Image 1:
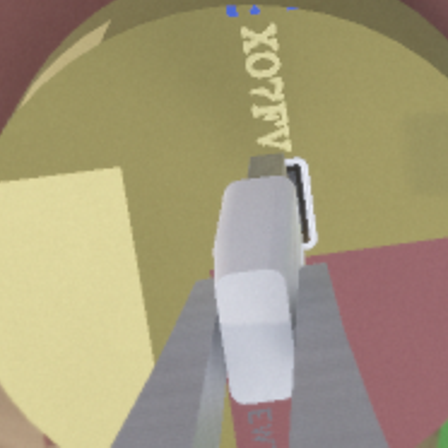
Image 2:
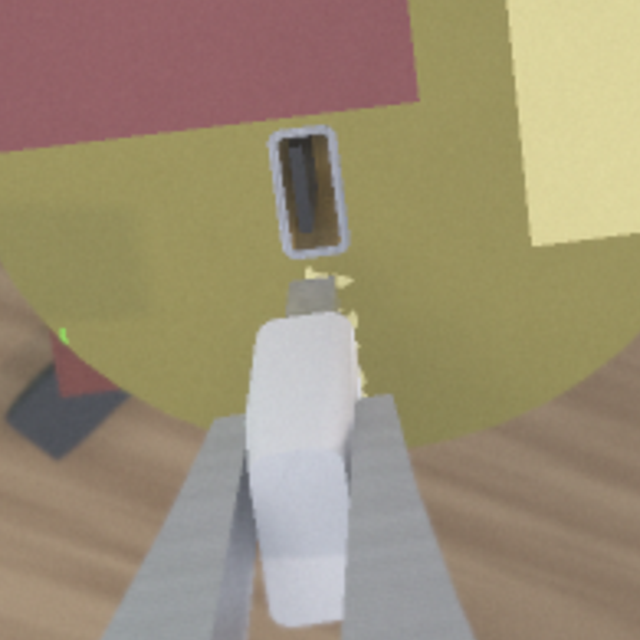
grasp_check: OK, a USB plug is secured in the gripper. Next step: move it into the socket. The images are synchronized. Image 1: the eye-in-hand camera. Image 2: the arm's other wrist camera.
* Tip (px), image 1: (272,195)
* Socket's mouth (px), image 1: (287,205)
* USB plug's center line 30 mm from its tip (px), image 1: (258,333)
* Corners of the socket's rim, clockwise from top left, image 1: (264,168), (300,163), (310,242), (275,247)
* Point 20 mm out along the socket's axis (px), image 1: (282,285)
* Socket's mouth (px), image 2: (309,192)
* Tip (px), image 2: (319,333)
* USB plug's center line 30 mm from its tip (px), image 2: (306,533)
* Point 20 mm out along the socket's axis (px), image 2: (298,288)
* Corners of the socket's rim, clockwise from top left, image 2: (276,138), (326,132), (341,245), (292,251)
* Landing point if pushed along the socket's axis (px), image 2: (325,269)
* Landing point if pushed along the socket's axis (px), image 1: (276,150)

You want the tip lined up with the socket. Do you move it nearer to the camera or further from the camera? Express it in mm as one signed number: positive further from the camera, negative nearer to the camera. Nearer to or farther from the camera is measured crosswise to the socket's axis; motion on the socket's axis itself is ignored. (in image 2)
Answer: -8.4

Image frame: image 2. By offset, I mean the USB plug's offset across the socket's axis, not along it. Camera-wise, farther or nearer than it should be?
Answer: Farther

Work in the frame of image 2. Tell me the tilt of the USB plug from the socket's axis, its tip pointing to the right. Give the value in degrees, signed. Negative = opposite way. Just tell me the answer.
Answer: -1

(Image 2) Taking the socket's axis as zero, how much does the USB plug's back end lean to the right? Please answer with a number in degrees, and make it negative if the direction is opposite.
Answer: 1

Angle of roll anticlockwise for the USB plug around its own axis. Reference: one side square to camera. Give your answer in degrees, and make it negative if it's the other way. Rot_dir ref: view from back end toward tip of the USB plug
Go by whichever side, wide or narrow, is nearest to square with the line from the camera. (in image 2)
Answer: 10

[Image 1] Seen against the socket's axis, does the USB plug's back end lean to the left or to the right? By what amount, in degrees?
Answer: 0 deg
